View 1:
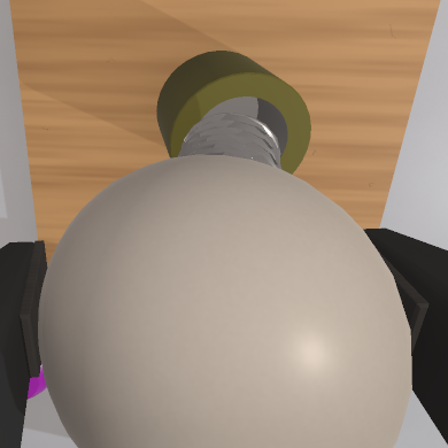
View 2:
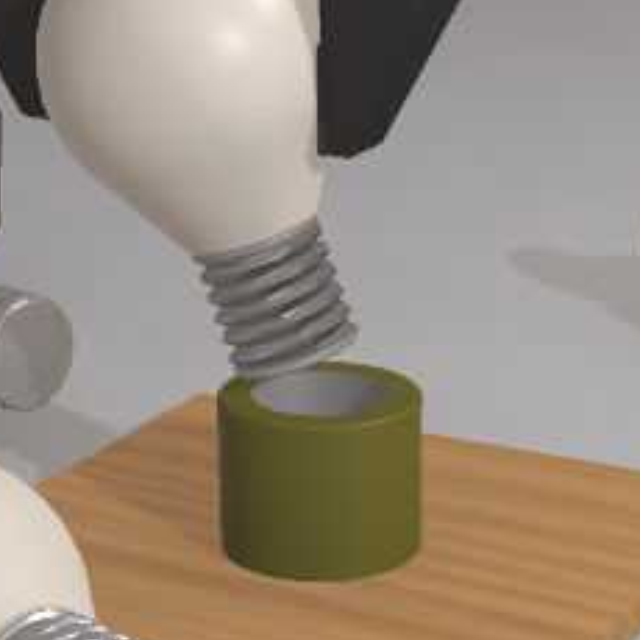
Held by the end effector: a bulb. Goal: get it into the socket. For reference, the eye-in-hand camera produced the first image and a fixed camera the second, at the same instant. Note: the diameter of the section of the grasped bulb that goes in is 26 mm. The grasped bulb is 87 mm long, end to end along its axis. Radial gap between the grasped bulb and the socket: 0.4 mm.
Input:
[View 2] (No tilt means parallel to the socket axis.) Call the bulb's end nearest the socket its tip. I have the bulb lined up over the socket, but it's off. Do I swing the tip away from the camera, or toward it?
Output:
Away from the camera.

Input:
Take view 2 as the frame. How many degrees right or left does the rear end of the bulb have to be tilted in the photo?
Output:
19° right.

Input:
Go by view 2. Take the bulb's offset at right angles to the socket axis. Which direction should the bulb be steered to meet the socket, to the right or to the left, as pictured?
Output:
It should be steered to the right.

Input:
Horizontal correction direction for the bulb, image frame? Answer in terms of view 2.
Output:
right

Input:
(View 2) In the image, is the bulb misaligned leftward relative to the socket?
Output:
Yes

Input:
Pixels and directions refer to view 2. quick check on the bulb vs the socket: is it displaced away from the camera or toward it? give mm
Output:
away from the camera, 2.1 mm
